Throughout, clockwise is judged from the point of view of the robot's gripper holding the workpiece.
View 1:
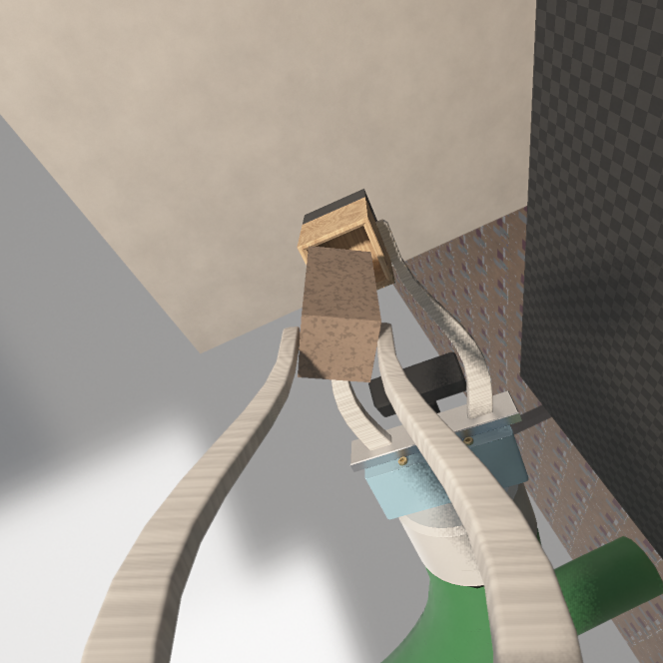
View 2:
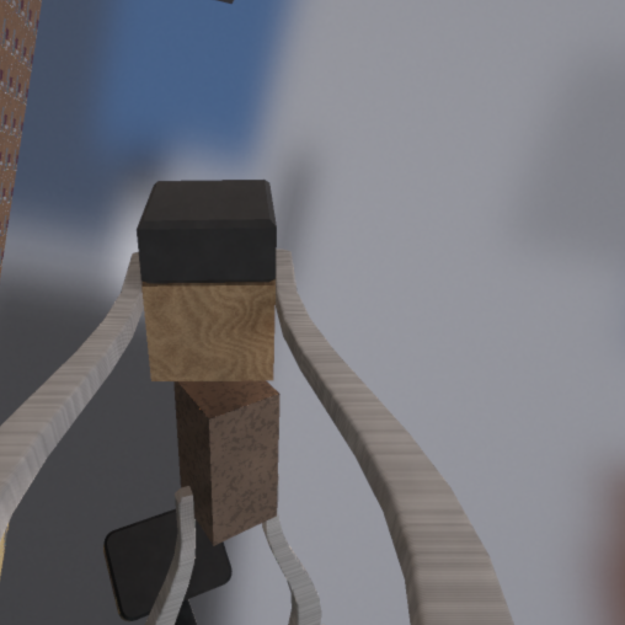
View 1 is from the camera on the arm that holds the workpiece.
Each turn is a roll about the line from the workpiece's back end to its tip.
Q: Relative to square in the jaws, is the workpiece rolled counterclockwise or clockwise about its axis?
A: Clockwise
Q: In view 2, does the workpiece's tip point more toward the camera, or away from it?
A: Toward
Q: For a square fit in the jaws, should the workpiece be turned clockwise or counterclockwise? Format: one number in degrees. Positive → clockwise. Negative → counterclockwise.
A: -10
